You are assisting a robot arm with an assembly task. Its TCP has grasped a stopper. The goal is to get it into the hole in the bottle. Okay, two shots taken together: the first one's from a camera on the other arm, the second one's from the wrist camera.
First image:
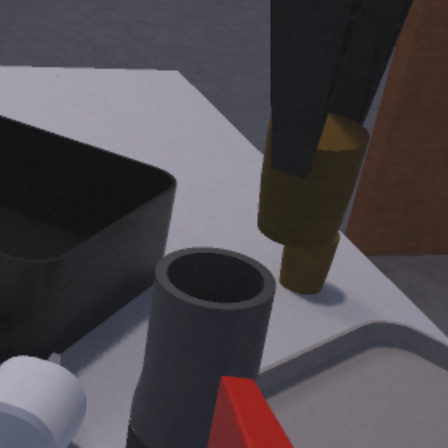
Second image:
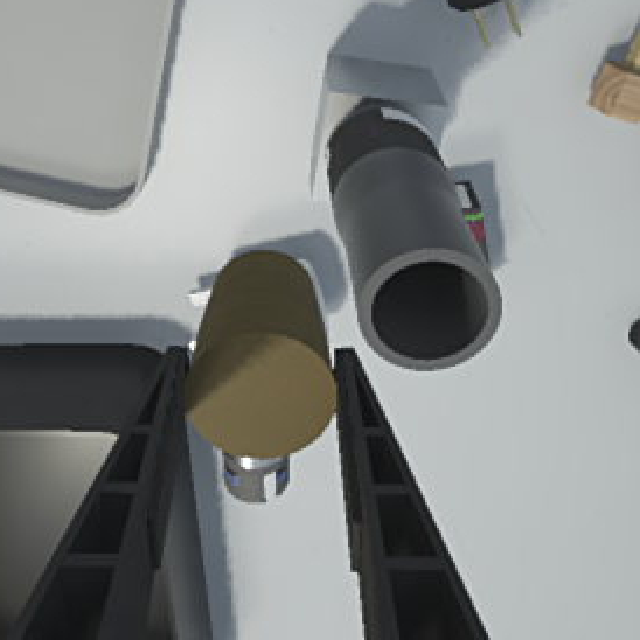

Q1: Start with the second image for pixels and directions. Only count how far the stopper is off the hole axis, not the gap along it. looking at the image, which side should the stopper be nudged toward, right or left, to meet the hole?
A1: right

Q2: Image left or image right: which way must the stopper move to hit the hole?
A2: Image right

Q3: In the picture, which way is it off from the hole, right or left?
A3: left

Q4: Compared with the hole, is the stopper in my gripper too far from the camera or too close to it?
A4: It's too close to the camera.
